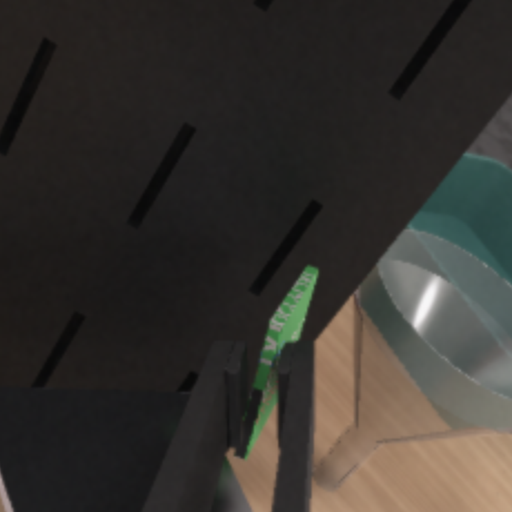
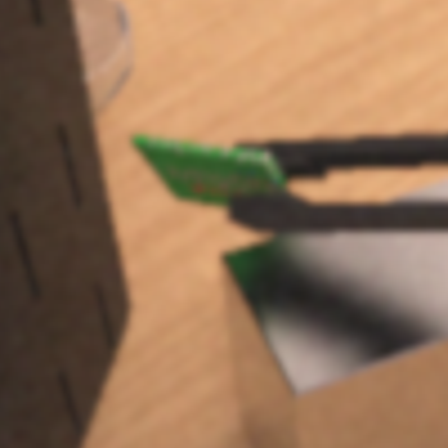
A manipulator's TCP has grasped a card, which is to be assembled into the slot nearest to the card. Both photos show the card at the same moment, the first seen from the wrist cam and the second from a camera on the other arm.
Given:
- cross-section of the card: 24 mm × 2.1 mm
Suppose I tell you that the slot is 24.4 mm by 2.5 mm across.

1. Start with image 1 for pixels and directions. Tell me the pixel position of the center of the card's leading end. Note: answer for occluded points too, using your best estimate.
(296, 326)
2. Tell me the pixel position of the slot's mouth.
(284, 249)
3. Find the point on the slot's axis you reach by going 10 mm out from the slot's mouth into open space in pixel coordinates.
(279, 277)
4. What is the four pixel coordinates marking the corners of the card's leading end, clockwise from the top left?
(308, 264), (319, 268), (285, 385), (275, 382)
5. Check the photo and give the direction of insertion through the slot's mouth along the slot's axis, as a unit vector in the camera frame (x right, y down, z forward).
[0.04, -0.63, 0.78]
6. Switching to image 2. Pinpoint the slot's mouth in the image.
(70, 167)
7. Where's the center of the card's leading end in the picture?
(154, 167)
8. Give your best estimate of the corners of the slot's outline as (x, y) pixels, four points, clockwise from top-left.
(62, 119), (81, 204), (77, 212), (58, 127)
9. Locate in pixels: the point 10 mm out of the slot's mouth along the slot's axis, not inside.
(114, 172)
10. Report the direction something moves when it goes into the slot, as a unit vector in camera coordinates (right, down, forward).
[-0.98, -0.11, 0.16]
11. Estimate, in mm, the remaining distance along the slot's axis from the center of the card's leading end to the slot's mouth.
17 mm
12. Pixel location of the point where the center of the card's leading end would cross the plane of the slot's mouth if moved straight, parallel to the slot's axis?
(82, 160)
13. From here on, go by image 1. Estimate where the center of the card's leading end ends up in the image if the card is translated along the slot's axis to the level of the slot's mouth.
(302, 278)
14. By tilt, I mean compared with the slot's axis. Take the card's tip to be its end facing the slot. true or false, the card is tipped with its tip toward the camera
false
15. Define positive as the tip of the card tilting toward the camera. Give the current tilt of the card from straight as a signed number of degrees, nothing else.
-15
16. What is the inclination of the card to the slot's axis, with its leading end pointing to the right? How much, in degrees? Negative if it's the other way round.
9
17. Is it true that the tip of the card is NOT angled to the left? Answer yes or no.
yes
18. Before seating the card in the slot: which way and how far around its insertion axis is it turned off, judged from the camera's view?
counterclockwise 19°
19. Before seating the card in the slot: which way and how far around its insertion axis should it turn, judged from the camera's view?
clockwise 19°
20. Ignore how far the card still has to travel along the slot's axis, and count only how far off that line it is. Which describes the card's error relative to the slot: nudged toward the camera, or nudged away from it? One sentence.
It's nudged away from the camera.
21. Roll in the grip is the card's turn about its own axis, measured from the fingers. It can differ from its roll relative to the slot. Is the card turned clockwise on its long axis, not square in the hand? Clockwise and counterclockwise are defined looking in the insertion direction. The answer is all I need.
yes
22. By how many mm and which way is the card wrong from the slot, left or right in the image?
4 mm right
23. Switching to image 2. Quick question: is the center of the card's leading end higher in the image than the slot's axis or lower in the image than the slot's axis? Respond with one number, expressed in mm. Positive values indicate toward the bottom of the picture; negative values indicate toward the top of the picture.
-2
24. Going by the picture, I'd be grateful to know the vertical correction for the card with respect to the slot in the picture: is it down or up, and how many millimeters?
Down, 2 mm
